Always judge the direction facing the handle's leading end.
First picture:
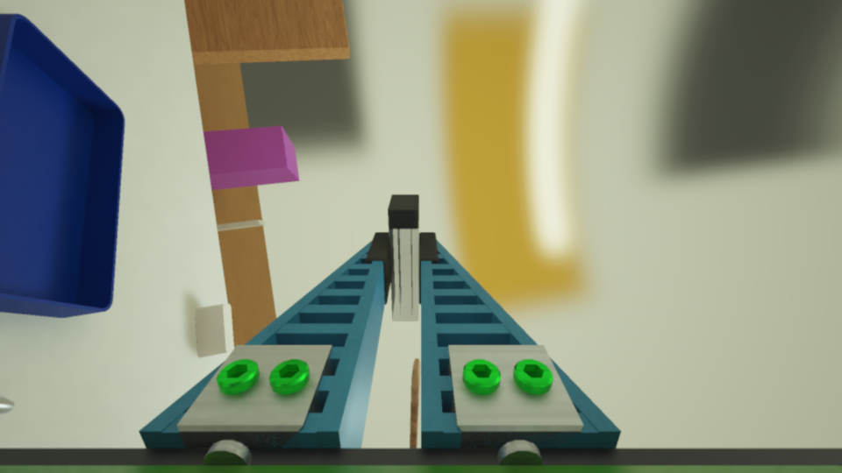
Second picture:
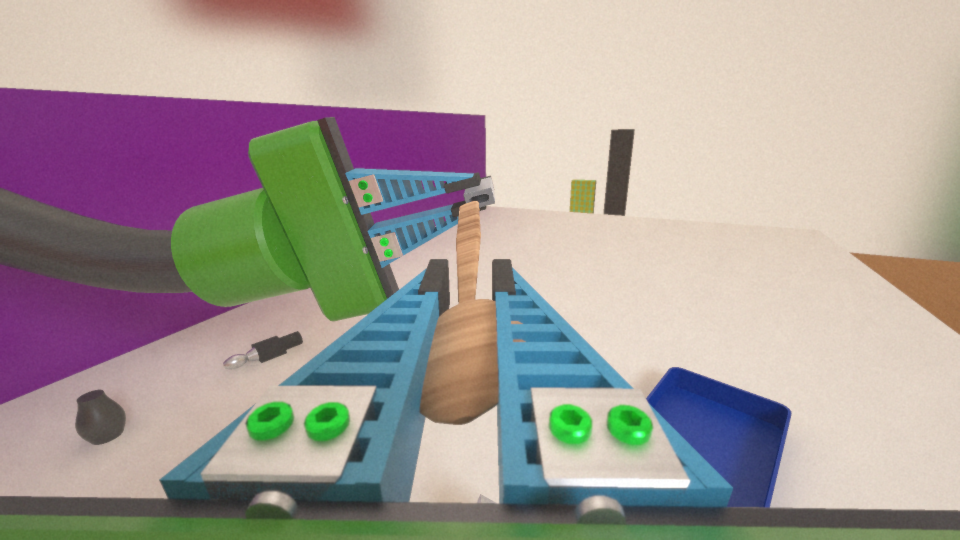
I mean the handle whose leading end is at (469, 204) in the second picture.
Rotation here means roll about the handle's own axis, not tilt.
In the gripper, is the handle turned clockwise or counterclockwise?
Clockwise
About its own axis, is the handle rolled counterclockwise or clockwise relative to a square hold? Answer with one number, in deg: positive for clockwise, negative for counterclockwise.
18
